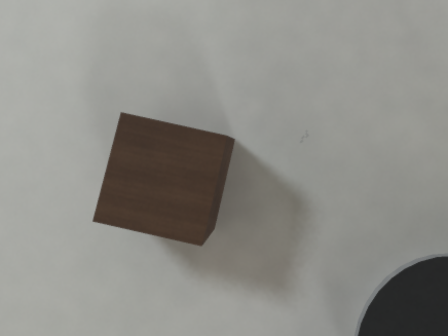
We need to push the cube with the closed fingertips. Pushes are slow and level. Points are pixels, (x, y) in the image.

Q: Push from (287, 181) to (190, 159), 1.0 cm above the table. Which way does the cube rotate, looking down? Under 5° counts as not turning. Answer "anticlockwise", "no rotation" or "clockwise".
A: anticlockwise
